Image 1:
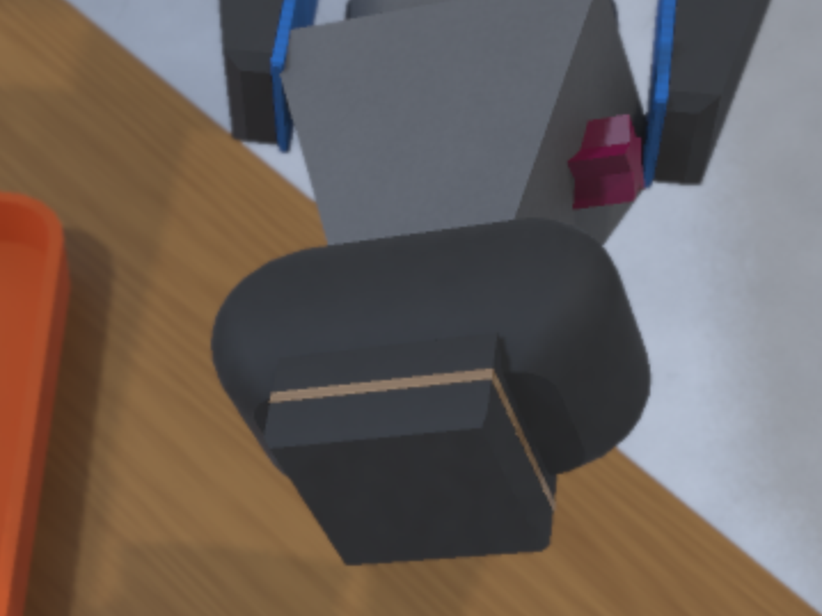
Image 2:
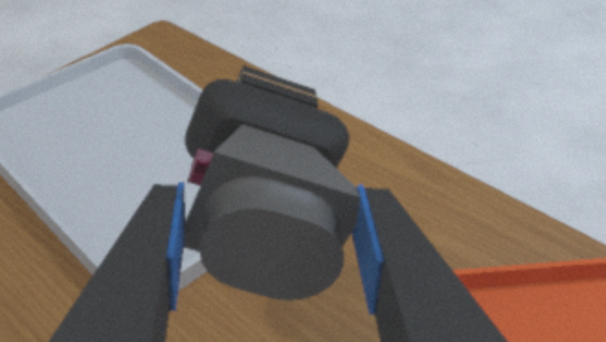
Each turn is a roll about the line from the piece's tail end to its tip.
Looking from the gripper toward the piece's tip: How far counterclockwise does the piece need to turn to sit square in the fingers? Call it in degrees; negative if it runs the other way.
+19
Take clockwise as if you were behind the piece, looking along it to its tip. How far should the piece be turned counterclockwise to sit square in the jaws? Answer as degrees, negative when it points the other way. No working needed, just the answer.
+19
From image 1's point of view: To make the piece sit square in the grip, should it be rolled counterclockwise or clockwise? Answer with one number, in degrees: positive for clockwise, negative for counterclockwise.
+19
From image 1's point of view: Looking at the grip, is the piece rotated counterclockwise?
yes
